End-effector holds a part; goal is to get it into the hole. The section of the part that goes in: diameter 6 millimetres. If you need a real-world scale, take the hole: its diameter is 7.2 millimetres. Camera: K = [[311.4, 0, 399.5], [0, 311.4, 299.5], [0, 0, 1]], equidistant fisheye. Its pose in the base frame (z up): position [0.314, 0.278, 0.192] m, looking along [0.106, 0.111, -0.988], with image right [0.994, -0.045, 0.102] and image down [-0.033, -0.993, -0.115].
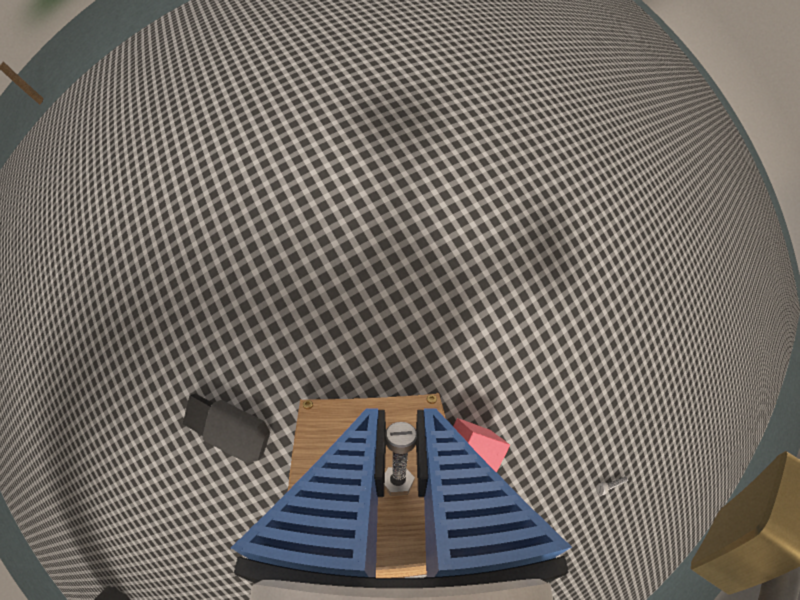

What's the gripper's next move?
It's lined up and straight, so slide it straight in.
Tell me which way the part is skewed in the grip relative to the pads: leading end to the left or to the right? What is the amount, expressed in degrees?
Left, 1.5°
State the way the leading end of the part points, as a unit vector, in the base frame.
[0.00, -0.80, -0.60]
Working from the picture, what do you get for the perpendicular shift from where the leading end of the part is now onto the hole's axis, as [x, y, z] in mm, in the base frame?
[-0.3, 0.3, -0.4]
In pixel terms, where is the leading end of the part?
(399, 474)
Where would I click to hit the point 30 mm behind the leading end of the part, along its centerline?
(401, 436)
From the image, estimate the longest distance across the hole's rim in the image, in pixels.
16 px
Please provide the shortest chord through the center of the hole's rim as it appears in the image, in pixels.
14 px
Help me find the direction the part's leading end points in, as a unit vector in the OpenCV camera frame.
[-0.03, 0.86, 0.51]
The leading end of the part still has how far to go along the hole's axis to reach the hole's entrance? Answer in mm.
5.5 mm
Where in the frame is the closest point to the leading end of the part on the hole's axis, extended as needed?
(398, 473)
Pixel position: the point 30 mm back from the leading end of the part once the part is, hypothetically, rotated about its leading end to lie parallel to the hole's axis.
(401, 436)
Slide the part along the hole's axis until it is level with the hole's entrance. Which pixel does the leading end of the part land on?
(398, 479)
